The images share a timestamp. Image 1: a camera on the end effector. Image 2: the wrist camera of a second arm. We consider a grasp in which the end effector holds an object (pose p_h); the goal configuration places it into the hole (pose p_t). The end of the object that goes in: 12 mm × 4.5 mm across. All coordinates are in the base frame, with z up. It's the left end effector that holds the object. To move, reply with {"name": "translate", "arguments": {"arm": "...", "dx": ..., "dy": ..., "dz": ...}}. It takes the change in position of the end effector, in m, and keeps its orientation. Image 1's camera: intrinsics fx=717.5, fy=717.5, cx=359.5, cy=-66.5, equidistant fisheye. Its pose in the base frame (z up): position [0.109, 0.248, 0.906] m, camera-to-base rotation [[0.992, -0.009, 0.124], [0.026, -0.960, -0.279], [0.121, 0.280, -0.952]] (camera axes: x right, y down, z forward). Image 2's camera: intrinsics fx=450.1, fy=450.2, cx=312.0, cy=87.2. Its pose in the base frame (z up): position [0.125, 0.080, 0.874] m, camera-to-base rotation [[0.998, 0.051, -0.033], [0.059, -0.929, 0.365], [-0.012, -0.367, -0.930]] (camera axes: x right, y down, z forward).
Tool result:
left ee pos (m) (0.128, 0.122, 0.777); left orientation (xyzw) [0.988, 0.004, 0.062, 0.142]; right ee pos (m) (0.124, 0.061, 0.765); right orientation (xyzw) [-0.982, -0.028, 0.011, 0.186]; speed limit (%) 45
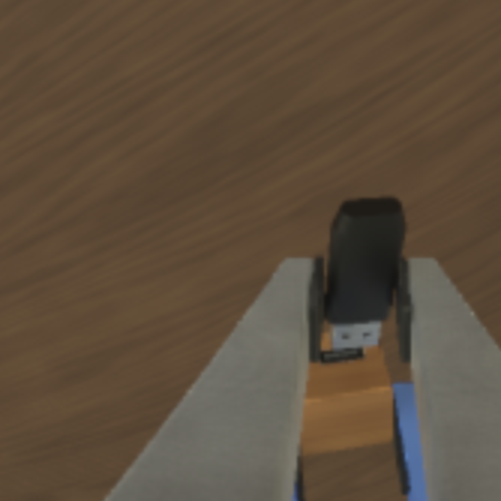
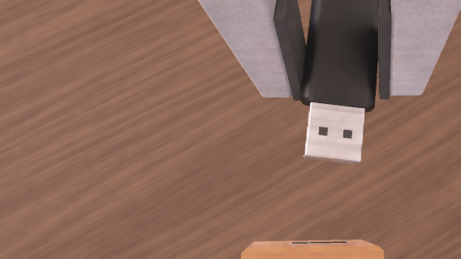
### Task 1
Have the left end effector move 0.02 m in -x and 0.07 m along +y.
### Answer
{"name": "translate", "arguments": {"arm": "left", "dx": -0.020, "dy": 0.070, "dz": 0.000}}
